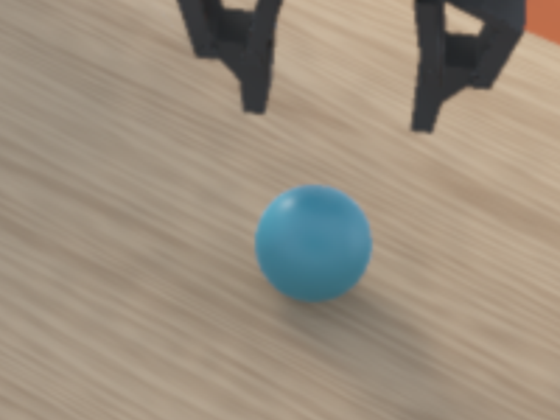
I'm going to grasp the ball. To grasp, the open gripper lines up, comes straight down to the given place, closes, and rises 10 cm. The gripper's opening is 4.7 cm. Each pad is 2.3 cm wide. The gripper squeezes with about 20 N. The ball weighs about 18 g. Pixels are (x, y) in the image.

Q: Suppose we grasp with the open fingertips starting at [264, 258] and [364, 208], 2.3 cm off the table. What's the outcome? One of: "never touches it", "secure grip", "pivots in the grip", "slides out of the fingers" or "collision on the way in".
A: secure grip
